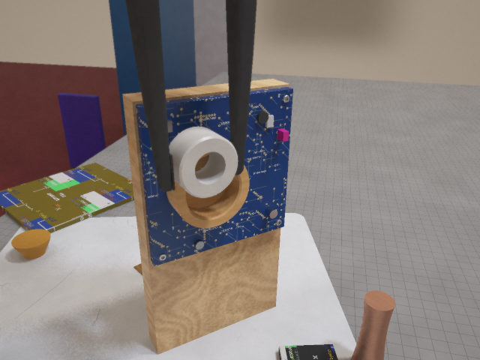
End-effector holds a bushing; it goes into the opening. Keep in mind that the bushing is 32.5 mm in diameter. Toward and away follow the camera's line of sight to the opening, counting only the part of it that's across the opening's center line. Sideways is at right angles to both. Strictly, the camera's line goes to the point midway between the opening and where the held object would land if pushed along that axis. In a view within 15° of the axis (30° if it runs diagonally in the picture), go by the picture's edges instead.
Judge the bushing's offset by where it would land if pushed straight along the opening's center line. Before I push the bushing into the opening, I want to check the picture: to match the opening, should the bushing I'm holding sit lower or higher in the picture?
lower

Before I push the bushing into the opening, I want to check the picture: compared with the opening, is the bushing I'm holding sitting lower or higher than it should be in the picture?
higher

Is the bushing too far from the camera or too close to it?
Too close to the camera, by 26 mm.

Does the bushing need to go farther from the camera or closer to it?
Farther from the camera, by 26 mm.
